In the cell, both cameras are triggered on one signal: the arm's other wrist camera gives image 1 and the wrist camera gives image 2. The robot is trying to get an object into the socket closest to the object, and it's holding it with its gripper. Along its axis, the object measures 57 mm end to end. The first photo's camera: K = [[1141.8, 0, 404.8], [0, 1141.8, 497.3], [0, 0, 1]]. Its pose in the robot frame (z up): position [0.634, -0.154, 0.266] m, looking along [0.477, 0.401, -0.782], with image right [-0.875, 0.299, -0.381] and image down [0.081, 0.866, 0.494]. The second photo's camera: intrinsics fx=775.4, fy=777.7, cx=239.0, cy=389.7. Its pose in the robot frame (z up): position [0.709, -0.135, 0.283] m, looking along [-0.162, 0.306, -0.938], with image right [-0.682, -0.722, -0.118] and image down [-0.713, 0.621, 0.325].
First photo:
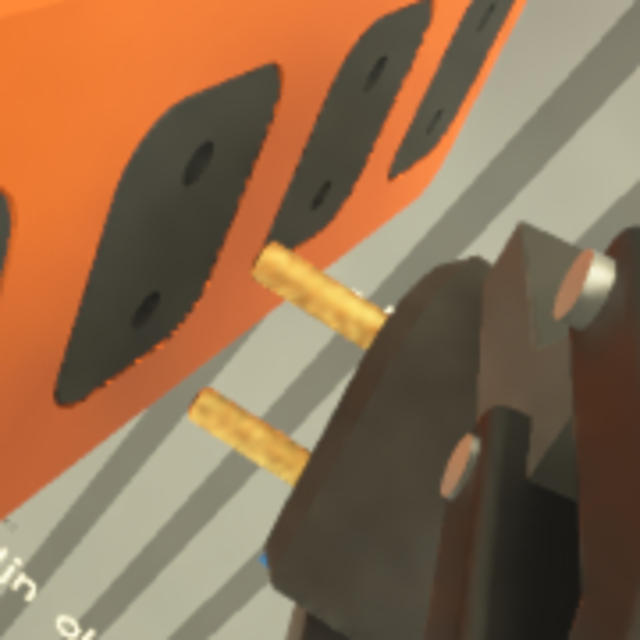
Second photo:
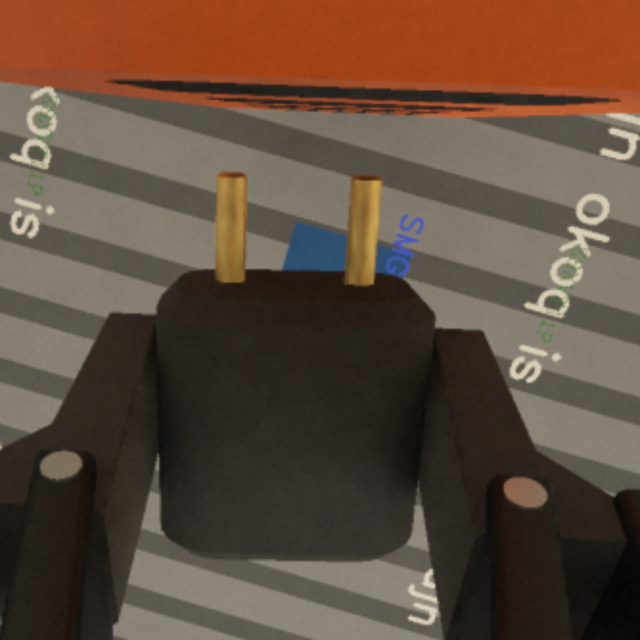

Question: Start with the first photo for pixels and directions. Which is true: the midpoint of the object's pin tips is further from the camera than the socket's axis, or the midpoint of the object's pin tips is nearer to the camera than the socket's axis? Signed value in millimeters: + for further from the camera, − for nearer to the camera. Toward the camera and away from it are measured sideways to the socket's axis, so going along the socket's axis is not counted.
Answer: 3.4
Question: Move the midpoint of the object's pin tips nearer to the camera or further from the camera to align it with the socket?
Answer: Nearer
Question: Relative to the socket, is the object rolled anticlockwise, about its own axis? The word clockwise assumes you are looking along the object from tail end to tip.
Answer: No
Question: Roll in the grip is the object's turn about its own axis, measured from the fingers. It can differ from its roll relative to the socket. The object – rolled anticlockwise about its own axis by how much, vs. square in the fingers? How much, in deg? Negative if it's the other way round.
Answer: -4
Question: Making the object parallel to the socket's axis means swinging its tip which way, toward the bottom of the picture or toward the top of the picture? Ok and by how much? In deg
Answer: Up, 2 degrees
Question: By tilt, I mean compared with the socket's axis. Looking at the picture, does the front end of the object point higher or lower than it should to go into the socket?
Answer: lower
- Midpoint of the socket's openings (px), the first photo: (170, 240)
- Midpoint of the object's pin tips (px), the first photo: (227, 332)
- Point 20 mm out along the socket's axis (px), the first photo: (329, 347)
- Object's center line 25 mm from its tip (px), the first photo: (424, 458)
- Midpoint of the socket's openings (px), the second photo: (346, 104)
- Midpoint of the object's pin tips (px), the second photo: (299, 174)
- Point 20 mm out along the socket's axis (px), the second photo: (334, 252)
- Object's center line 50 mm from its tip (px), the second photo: (285, 491)
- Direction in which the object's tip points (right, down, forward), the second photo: [0.02, -0.94, -0.35]
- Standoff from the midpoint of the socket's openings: 9.4 mm
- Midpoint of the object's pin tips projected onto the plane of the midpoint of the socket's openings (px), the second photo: (303, 103)
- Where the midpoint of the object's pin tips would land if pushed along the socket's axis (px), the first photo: (155, 283)
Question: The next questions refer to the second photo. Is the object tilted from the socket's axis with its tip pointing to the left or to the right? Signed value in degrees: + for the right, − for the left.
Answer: -1
